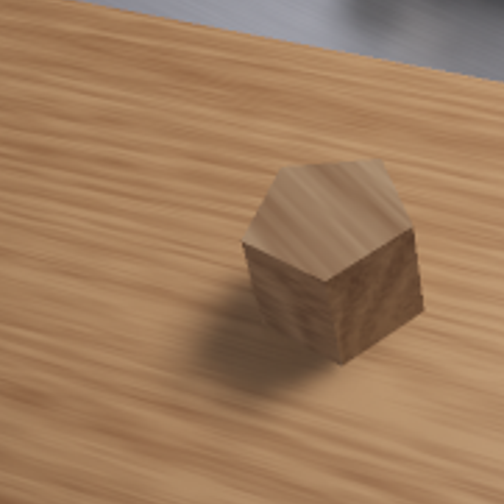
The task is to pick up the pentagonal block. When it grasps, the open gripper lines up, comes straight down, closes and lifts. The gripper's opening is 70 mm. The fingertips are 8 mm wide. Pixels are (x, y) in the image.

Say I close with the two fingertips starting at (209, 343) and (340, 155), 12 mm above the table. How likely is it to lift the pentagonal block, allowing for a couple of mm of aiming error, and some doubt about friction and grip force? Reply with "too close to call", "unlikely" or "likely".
too close to call
